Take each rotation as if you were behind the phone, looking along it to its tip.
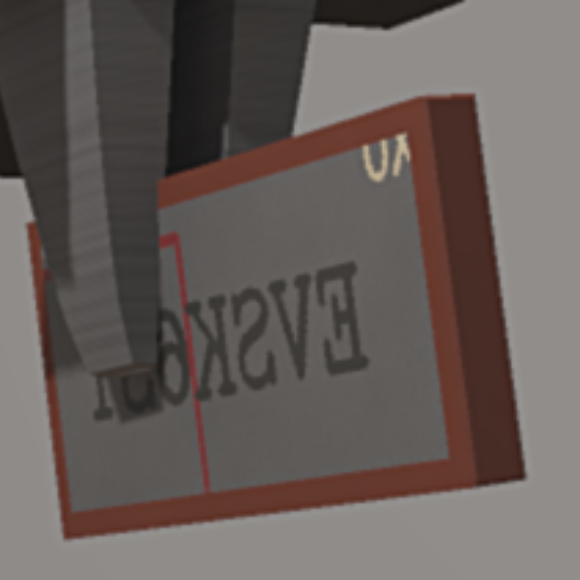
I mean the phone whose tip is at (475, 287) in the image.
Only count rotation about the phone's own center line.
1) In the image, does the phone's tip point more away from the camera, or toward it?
Toward
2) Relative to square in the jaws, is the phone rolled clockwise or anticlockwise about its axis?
Clockwise
